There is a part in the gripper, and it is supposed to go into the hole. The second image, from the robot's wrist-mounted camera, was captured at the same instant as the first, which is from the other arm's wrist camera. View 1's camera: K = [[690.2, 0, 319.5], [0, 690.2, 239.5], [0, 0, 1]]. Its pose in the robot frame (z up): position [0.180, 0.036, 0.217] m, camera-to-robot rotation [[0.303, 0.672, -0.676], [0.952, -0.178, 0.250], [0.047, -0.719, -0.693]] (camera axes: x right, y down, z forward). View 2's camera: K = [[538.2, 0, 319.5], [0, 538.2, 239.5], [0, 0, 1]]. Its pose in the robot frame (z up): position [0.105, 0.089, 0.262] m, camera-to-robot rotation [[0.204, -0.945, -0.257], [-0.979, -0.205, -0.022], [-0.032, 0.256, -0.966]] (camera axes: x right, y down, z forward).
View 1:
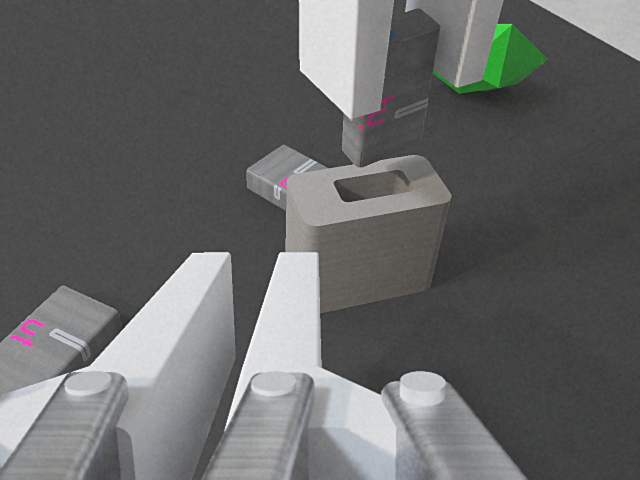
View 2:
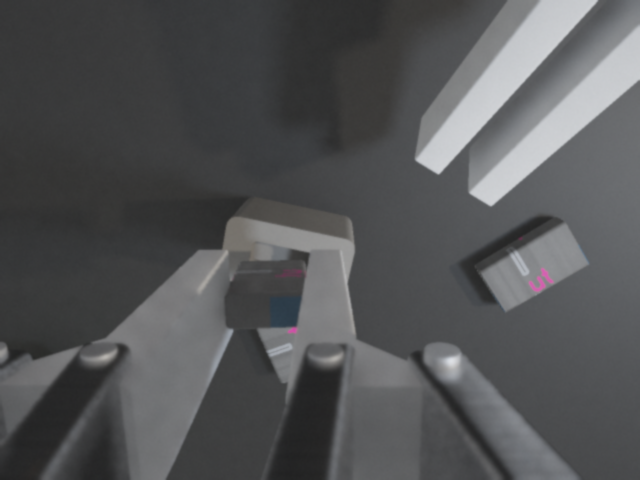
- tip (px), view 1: [381, 146]
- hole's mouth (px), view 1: [373, 185]
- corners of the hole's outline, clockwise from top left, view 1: [331, 180], [401, 169], [415, 190], [343, 203]
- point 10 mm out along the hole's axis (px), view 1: [377, 154]
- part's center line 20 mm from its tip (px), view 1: [388, 80]
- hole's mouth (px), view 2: [281, 261]
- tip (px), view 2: [272, 274]
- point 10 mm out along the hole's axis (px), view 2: [277, 271]
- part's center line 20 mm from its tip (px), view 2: [269, 294]
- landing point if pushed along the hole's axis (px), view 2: [276, 262]
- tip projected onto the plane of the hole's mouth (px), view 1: [376, 183]

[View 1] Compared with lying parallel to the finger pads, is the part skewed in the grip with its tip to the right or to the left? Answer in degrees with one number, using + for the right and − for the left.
5

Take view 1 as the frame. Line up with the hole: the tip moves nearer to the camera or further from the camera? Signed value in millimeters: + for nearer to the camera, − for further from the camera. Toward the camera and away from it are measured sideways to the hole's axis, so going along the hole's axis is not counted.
1.2

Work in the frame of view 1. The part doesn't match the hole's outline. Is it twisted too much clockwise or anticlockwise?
anticlockwise

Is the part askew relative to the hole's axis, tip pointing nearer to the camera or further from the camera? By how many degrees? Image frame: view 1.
7 degrees further

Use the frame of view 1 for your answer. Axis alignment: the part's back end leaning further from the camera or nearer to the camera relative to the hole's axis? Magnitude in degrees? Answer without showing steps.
7 degrees nearer

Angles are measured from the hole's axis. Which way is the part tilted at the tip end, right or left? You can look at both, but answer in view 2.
Left
